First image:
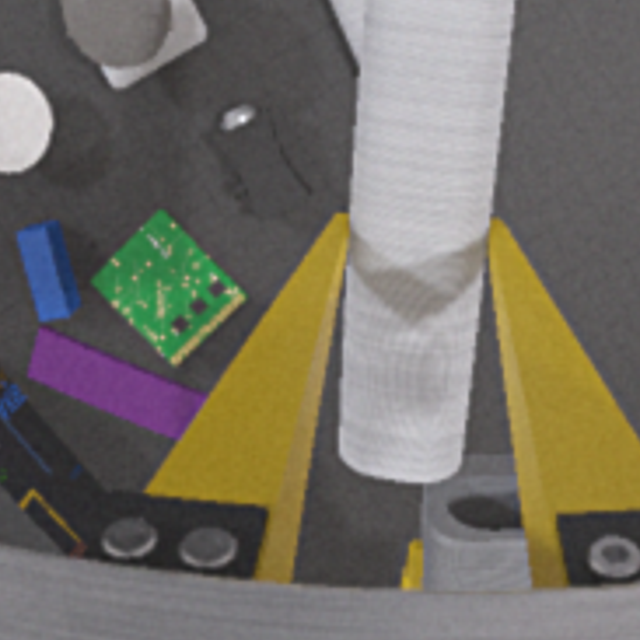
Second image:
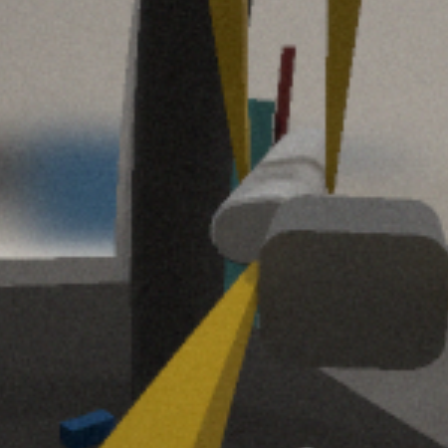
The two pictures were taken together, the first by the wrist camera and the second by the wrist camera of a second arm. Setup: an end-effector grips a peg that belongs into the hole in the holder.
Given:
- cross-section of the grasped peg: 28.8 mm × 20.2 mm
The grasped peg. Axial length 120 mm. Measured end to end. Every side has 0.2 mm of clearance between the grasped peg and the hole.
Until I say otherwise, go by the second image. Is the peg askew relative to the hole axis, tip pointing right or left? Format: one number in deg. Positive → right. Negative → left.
-3
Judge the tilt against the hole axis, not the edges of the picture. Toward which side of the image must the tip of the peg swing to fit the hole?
Right
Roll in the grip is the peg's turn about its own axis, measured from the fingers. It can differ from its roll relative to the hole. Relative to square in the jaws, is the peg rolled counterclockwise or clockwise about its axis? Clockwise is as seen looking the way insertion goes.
clockwise
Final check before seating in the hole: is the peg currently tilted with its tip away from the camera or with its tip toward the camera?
It is tilted with its tip 2° toward the camera.
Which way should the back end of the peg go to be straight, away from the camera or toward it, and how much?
Toward the camera, 2 degrees.
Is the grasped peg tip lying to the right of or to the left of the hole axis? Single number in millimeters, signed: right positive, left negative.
-25.0
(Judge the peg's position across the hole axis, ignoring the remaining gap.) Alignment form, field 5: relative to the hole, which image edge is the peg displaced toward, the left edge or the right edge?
Left edge
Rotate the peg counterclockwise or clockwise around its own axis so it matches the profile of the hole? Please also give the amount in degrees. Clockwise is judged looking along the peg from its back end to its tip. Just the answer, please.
10° counterclockwise
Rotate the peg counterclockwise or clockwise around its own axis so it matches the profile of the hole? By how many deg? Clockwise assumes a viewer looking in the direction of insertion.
10° counterclockwise
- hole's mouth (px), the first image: [504, 502]
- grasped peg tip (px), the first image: [399, 457]
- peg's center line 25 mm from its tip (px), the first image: [406, 368]
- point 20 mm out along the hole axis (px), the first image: [512, 439]
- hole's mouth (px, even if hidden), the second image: [346, 248]
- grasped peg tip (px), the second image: [257, 232]
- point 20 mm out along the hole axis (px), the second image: [348, 223]
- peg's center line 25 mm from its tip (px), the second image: [272, 208]
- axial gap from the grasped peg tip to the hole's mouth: 13.2 mm
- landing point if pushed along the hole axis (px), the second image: [250, 249]
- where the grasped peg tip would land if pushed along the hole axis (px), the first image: [398, 498]
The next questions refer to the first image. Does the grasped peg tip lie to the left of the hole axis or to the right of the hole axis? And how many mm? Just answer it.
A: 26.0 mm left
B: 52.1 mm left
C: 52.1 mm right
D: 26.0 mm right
A
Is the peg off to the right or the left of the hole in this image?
The left
